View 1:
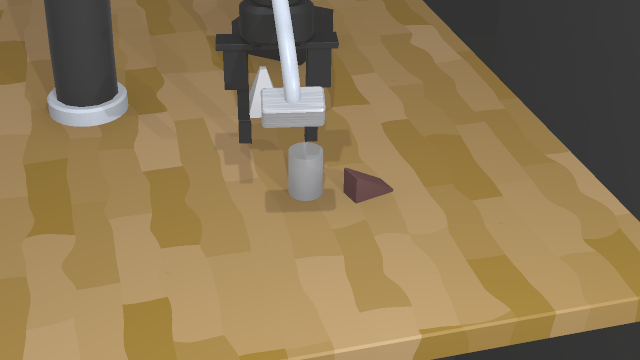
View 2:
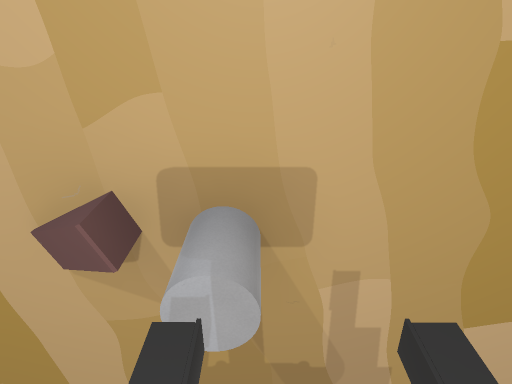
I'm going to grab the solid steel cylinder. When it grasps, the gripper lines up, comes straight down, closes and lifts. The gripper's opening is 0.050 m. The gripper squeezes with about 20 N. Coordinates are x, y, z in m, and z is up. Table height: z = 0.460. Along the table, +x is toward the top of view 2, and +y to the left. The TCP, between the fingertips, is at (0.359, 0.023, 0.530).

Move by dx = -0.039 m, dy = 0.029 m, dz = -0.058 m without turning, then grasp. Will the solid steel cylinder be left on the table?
Yes.
